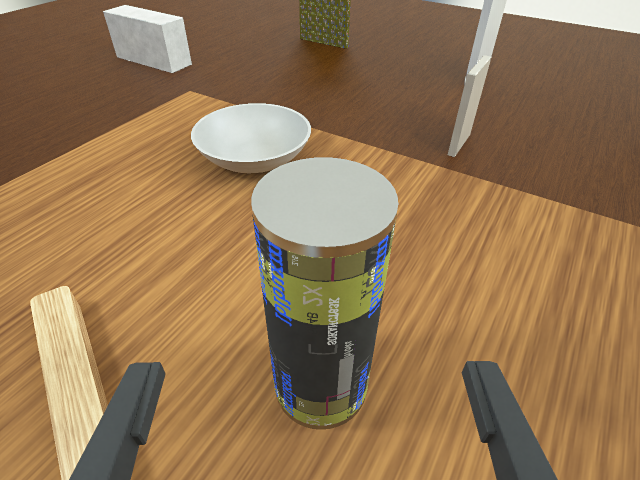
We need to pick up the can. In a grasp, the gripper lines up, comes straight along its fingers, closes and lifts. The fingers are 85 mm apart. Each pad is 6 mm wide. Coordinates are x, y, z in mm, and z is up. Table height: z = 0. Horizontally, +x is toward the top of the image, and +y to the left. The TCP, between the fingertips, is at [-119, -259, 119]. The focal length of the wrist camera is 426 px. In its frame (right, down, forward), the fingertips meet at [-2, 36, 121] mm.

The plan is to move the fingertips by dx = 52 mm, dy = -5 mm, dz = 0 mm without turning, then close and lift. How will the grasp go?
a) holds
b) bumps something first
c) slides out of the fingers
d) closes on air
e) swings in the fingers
a
